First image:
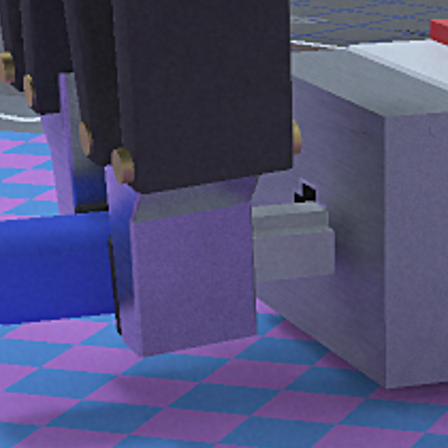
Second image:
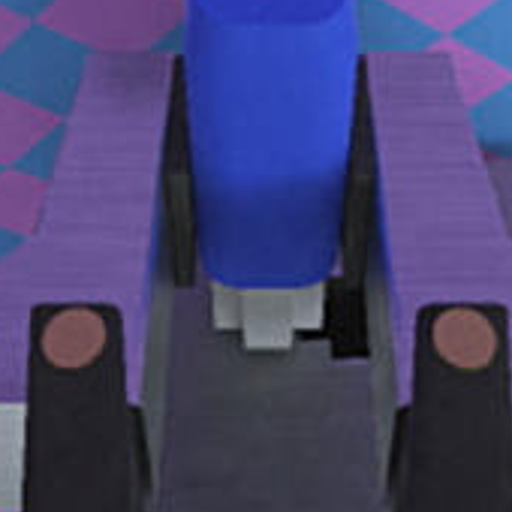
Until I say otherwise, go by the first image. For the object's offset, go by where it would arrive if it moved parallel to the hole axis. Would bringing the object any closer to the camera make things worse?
Yes
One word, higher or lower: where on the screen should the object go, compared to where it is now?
higher
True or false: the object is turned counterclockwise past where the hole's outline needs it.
False
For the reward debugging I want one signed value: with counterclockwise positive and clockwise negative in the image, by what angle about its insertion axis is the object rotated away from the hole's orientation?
-3°
